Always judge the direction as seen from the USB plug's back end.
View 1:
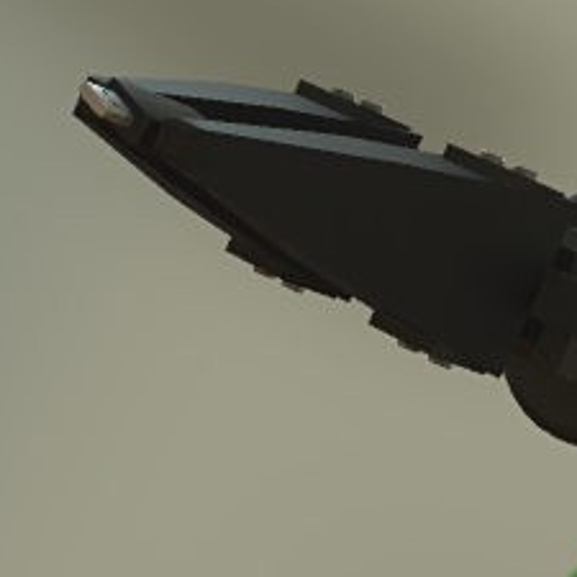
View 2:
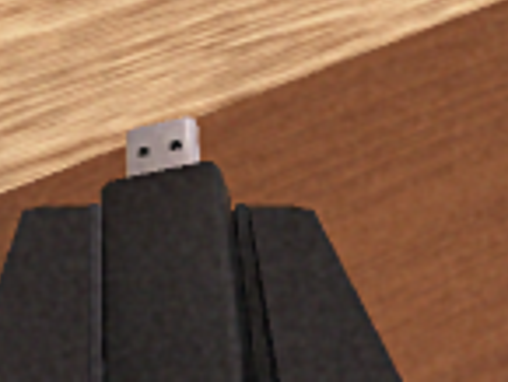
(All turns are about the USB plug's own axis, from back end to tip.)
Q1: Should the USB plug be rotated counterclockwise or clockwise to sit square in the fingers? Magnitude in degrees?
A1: clockwise, 18°
